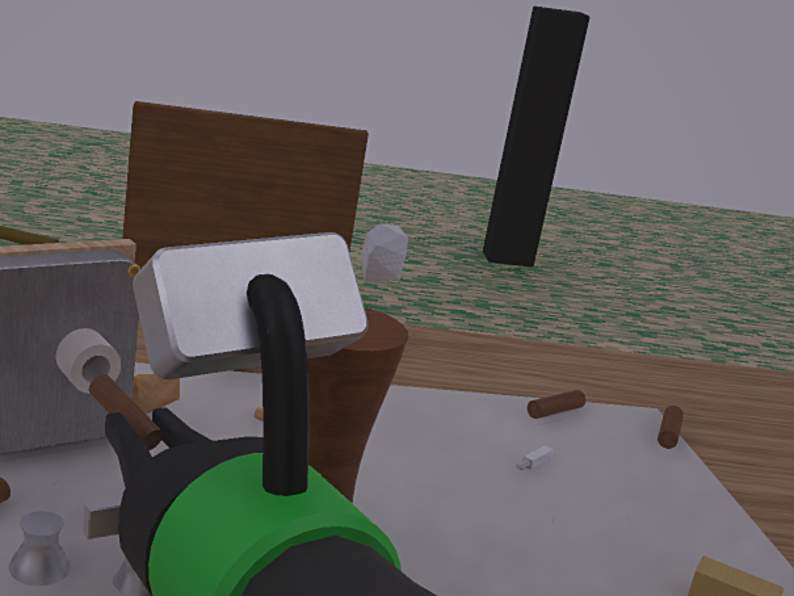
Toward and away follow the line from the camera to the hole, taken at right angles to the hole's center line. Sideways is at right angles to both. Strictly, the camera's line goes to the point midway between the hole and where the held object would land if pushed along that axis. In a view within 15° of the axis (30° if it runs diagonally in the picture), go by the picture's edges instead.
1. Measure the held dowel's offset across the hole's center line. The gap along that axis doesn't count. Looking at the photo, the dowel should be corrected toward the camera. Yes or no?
No
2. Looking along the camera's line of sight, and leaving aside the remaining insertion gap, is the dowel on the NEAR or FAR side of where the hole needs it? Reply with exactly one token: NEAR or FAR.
NEAR
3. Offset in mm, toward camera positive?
12.0 mm
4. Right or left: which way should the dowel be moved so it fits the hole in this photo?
right
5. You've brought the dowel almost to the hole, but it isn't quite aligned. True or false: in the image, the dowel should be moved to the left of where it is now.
False
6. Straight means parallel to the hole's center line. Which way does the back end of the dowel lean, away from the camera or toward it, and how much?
Away from the camera, 17.7 degrees.
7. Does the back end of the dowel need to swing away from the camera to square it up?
No
